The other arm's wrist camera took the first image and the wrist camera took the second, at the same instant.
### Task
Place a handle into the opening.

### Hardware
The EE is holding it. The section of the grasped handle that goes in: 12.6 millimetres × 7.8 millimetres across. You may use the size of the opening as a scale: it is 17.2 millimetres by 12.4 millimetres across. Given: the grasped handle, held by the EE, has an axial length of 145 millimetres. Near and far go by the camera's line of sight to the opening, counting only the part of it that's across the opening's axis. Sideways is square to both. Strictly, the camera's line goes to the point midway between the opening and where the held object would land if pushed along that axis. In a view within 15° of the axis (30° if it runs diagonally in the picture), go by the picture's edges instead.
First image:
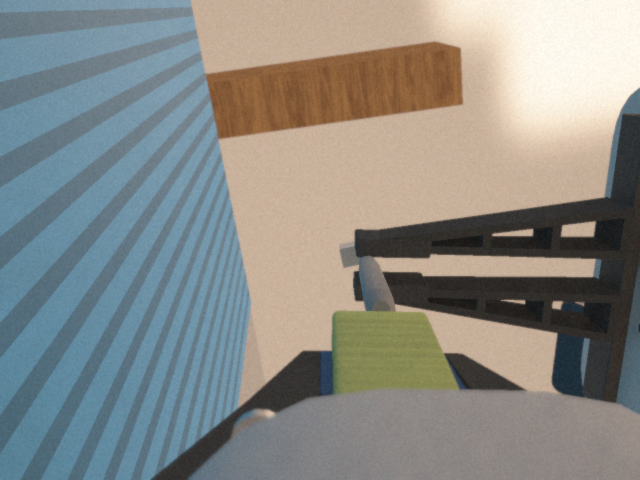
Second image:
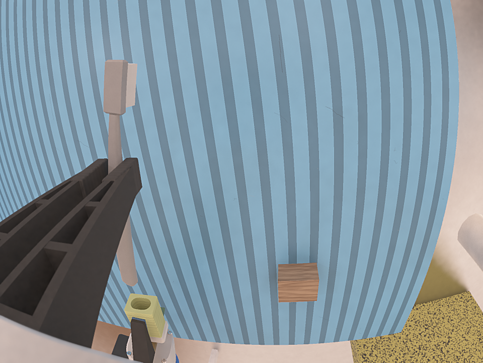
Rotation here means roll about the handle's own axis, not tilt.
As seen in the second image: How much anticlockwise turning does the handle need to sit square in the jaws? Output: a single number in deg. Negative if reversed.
14
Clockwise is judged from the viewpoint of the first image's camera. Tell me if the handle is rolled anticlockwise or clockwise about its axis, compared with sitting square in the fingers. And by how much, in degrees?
14 degrees anticlockwise
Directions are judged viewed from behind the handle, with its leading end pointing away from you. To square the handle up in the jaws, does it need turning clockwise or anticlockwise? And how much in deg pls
14 degrees anticlockwise
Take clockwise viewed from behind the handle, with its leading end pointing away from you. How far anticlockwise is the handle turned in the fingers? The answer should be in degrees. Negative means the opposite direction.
-14
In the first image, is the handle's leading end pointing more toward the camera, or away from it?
toward
